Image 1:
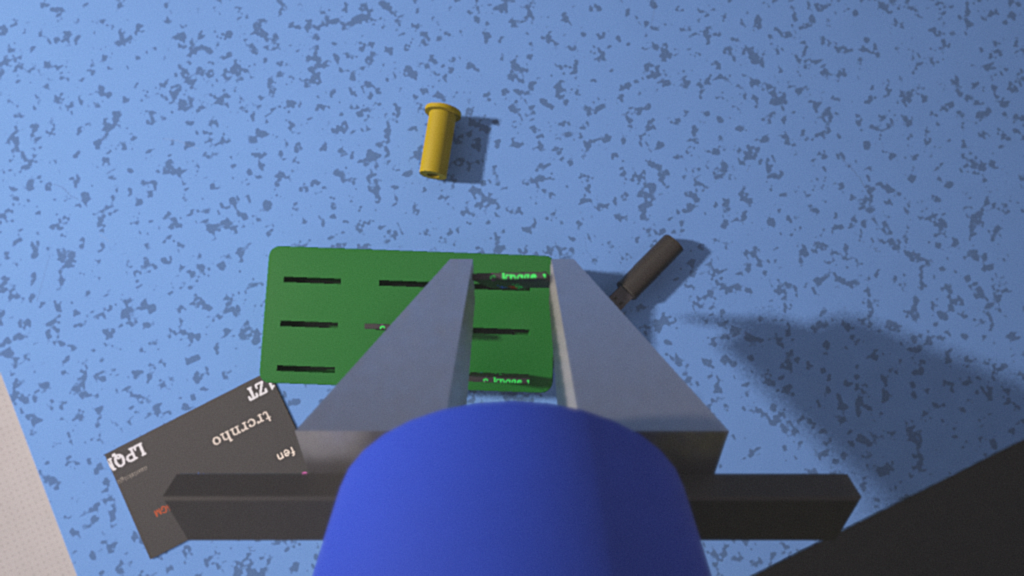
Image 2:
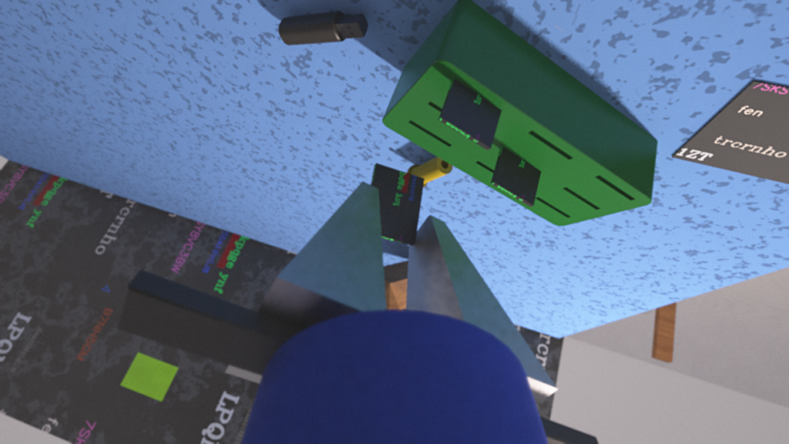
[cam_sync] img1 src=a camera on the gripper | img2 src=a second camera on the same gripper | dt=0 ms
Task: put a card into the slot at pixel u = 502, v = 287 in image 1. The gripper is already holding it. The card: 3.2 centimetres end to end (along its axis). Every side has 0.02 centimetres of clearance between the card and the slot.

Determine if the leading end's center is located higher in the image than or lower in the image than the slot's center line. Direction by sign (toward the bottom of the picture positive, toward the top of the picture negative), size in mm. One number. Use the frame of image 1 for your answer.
1.8
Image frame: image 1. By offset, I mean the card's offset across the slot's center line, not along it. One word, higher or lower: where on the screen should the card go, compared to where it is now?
higher
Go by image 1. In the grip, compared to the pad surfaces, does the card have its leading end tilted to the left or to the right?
Right
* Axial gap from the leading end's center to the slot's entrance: 27.0 mm
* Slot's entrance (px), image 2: [430, 133]
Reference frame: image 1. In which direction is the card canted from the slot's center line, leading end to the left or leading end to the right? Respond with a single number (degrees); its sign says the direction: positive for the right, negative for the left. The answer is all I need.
11
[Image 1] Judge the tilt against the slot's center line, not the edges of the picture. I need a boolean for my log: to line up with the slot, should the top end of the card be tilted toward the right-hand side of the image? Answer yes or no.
yes
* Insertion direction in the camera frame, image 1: [-0.01, 0.09, 1.00]
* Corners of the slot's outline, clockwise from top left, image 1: [474, 283], [531, 285], [531, 291], [474, 289]
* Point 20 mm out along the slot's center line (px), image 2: [418, 168]
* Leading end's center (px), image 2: [399, 171]
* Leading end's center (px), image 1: [524, 285]
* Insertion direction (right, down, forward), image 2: [0.32, -0.88, 0.36]
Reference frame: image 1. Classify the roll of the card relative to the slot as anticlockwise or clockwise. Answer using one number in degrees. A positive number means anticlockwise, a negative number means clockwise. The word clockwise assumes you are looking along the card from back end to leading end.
2
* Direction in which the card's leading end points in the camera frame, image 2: [0.15, -0.94, 0.30]
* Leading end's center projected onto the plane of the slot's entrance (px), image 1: [522, 291]
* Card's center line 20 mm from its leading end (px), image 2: [393, 212]
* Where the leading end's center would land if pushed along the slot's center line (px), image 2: [417, 123]
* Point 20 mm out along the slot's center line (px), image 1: [502, 282]
